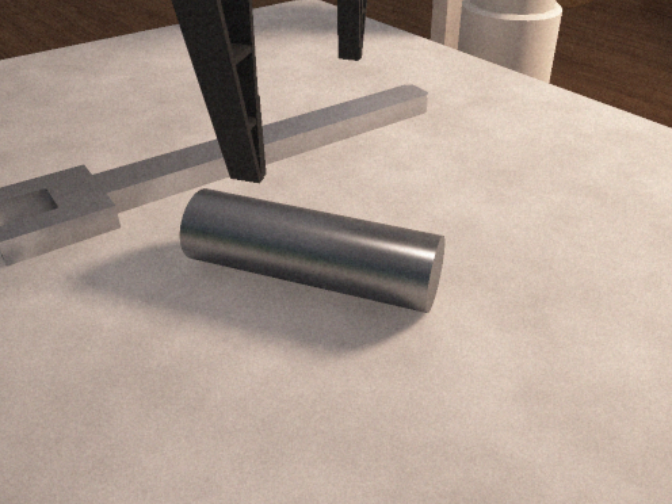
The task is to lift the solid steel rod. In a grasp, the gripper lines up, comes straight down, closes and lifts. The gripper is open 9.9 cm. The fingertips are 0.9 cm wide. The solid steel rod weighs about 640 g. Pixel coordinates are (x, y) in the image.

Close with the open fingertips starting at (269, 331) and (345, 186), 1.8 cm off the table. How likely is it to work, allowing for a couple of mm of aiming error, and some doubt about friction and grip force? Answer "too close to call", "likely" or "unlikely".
too close to call
